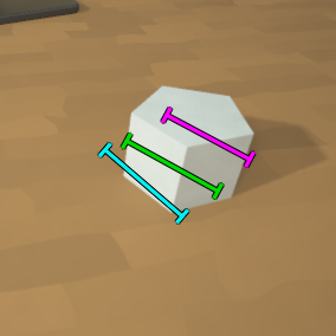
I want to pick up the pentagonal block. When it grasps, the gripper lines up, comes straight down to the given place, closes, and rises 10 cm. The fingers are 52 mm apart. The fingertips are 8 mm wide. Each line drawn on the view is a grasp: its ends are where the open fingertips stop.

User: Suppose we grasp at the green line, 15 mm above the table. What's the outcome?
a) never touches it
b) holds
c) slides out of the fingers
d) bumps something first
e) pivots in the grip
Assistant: b
